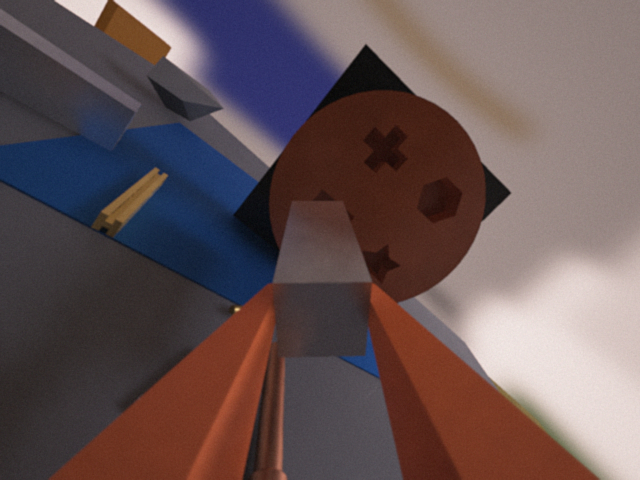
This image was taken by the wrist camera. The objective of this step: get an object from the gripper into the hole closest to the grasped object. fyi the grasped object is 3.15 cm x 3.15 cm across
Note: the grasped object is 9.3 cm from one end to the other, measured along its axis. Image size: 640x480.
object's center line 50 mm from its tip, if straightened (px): [316, 248]
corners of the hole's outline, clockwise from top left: [322, 189], [354, 217], [326, 247], [295, 221]
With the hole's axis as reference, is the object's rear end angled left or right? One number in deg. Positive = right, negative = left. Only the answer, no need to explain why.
+1.4
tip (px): [317, 224]
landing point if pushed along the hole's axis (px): [318, 213]
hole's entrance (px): [324, 219]
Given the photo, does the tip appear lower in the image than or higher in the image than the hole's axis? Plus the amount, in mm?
higher, 4.9 mm
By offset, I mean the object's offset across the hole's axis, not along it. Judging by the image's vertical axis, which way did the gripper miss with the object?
Up
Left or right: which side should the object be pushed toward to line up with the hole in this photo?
right
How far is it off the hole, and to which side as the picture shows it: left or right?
5.4 mm to the left
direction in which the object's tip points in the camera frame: [-0.03, -0.41, 0.91]
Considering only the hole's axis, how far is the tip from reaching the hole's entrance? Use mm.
Can't tell exactly from nearly end-on: roughly 35 to 58 mm. A side view would help.
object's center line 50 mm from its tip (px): [319, 261]
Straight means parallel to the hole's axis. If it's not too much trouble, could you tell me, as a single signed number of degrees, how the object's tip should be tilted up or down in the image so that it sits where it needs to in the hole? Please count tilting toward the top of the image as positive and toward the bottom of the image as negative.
-8.0°
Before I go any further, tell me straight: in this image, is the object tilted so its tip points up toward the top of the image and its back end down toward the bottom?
Yes
